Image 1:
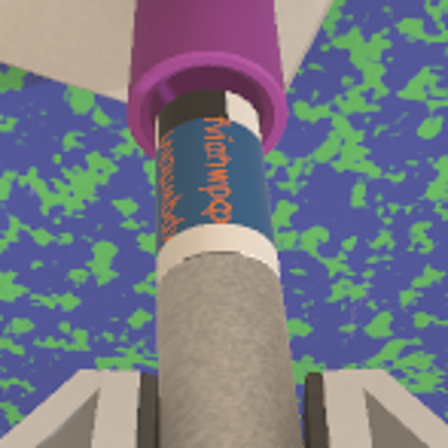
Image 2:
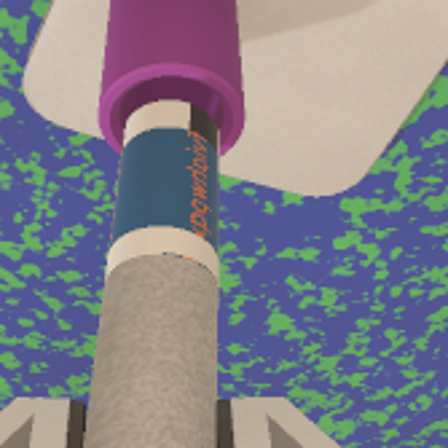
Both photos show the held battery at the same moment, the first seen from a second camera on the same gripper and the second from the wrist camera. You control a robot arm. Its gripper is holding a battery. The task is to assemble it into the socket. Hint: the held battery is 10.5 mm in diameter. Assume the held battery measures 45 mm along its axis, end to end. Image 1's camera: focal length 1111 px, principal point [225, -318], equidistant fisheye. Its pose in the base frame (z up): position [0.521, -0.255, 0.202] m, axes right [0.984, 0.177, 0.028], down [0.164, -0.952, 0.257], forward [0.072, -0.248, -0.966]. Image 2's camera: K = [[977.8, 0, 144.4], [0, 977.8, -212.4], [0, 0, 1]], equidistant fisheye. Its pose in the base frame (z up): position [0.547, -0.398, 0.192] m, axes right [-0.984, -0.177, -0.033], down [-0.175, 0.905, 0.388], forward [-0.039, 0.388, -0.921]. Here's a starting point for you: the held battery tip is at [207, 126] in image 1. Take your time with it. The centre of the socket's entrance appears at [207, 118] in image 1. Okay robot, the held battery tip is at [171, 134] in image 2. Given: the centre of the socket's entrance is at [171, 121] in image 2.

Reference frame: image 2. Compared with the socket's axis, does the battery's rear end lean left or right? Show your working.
Tip at [171, 134]
30 mm back along its center line: [156, 350]
If it were straight, that would be at [166, 358]
The difference has a component of 10.2 px left
At about 11.53 px/mm, that's 10.2 / 11.53 = 0.9 mm
Its rear end leans asin(0.9 / 30) = 2° that way, so its tip points right
Final answer: left

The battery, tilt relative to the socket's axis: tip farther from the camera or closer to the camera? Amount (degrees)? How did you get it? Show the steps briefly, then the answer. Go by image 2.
If it were straight, the battery would be seen about 43° from end-on
It's seen about 41° from end-on
Its rear end leans 43 - 41 = 2° closer to the camera, so its tip points farther from the camera
Final answer: farther, 2 deg
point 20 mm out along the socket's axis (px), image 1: [210, 251]
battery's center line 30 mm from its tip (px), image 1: [224, 356]
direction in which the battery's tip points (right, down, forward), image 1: [-0.06, -0.30, 0.95]
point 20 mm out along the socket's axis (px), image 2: [168, 258]
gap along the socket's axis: 1.8 mm
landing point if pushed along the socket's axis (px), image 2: [171, 123]
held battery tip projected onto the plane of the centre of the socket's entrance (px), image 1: [206, 116]
